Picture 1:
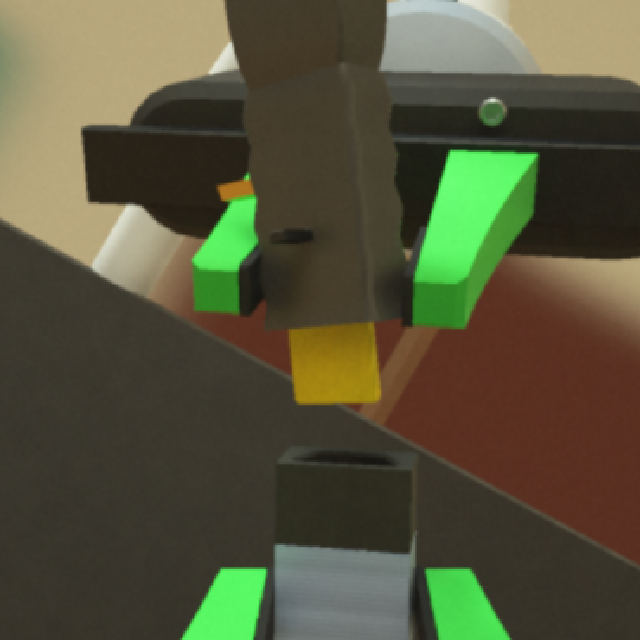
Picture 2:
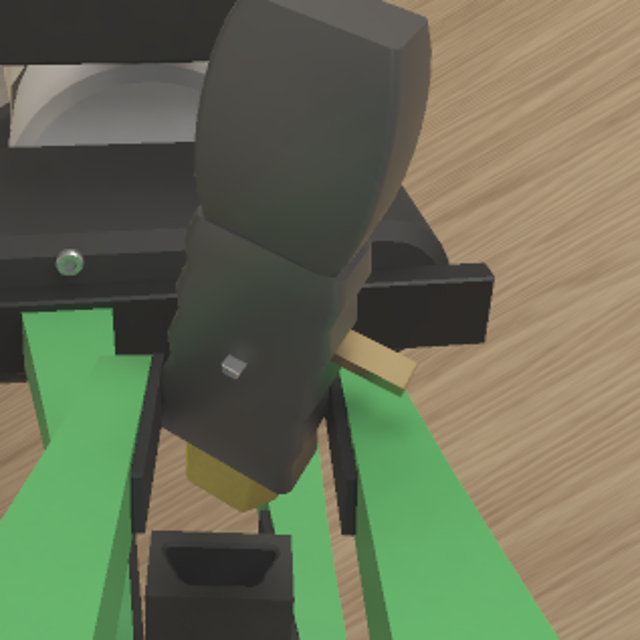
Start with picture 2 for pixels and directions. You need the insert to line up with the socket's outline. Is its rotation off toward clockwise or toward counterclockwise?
It's off toward clockwise.
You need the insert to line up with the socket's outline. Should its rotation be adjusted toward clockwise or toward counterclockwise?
It should be adjusted toward counterclockwise.
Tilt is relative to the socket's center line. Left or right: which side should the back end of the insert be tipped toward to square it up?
Left
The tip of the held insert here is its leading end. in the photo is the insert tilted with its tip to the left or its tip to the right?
left
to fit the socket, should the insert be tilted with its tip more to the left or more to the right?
right
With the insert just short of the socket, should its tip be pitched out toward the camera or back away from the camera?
Out toward the camera
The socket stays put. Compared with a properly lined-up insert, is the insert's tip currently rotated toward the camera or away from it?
The tip is rotated 3.8° away from the camera.
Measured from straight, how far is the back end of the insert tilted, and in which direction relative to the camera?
3.8°, toward the camera
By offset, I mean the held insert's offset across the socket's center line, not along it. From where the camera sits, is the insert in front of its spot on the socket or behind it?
behind
